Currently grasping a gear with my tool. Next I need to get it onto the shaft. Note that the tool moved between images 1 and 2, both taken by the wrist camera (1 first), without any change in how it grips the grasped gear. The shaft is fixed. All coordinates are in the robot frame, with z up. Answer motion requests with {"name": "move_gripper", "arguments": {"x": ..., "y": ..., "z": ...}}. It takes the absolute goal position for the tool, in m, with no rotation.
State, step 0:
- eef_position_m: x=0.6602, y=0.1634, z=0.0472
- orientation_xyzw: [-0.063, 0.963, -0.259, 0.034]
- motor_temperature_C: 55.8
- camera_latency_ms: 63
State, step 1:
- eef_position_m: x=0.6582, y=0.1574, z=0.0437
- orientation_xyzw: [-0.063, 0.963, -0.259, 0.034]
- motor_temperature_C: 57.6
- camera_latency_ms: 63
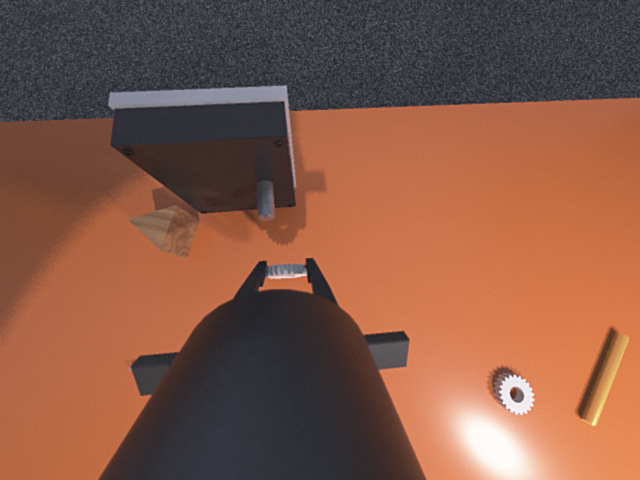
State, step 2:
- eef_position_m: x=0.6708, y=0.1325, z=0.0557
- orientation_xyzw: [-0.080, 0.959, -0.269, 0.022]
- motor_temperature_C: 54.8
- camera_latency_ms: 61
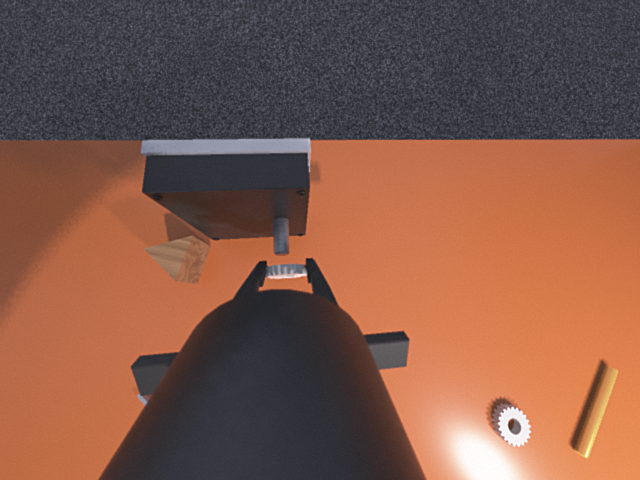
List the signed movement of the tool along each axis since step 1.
x=0.0126, y=-0.0249, z=0.0120
